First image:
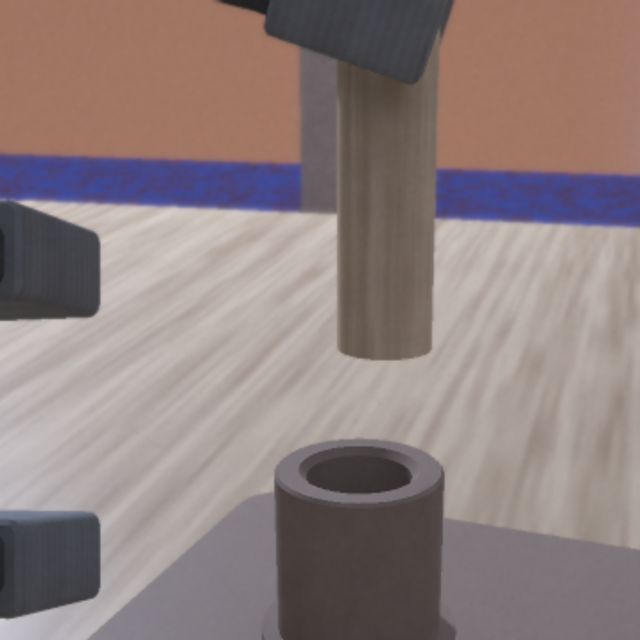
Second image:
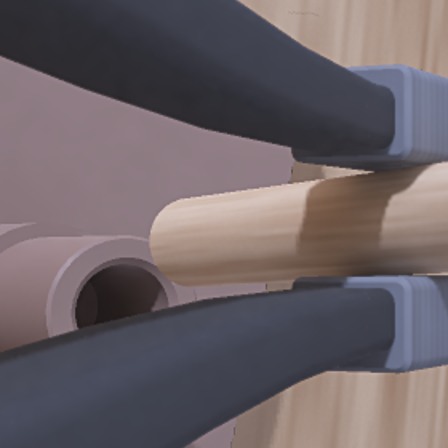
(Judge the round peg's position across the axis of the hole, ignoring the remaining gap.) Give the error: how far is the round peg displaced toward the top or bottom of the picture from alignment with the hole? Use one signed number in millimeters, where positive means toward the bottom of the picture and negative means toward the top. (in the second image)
-8.9 mm
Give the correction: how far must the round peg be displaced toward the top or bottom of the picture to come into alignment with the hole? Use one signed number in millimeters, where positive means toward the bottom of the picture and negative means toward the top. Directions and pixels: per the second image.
+8.9 mm
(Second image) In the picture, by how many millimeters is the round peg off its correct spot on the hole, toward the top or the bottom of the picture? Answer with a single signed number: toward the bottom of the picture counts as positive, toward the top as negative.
-8.9 mm
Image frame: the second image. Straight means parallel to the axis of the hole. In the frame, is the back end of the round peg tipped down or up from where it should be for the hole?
up
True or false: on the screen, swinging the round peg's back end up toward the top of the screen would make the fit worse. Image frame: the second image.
True
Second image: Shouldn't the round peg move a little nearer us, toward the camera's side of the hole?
Yes
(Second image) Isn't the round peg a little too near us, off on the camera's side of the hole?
No
